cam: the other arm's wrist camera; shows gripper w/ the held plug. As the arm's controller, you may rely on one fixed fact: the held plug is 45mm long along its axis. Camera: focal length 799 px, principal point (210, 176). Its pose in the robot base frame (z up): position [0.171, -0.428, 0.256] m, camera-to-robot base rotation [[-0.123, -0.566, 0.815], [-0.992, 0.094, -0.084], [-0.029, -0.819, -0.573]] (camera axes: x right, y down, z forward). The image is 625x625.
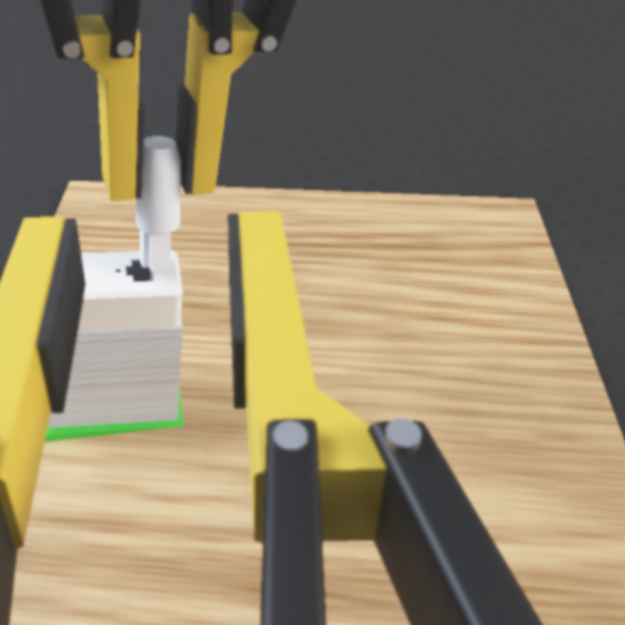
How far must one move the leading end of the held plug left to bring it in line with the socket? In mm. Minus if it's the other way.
5.2

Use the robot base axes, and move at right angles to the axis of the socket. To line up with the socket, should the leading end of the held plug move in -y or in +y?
+y

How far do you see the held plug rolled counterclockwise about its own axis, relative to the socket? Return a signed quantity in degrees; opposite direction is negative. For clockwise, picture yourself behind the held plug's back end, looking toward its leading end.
9

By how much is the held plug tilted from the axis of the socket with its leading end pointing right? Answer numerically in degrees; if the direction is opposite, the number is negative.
1

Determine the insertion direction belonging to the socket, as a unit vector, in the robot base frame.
[0.00, 0.09, -1.00]

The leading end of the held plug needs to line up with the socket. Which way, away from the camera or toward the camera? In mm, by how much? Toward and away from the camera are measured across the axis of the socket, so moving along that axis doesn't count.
0.8 mm toward

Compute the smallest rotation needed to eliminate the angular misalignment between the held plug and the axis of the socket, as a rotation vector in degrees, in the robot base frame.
[0, -11, -1]

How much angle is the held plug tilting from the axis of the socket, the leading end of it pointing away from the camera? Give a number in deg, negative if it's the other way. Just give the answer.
-11

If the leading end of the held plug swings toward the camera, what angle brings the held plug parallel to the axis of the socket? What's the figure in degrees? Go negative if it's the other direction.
-11
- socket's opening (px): (142, 270)
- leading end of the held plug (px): (157, 262)
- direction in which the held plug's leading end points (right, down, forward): [-0.04, 0.92, 0.39]
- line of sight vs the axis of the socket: 49°
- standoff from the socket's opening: 2.9 mm
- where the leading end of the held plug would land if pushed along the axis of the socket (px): (156, 269)
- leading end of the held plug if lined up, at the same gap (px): (142, 264)
